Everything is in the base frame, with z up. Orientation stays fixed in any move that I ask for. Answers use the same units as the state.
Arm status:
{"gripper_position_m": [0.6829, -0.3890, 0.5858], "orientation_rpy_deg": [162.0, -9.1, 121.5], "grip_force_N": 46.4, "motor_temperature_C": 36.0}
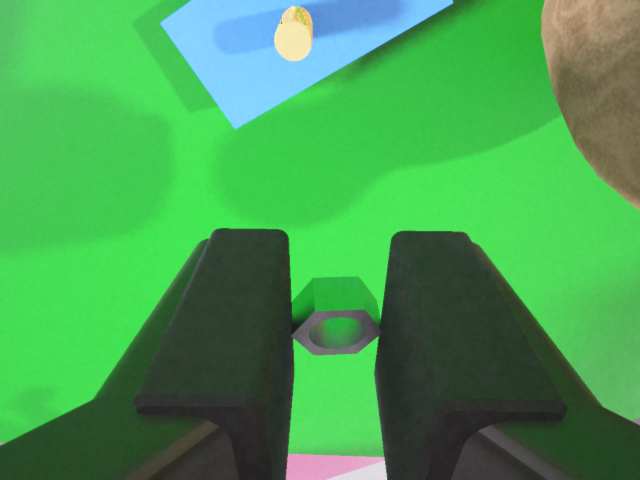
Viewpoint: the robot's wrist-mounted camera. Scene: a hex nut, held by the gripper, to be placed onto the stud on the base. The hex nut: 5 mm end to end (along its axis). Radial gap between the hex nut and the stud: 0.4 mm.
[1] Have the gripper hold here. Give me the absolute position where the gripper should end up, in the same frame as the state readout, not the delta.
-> [0.6829, -0.3890, 0.5858]
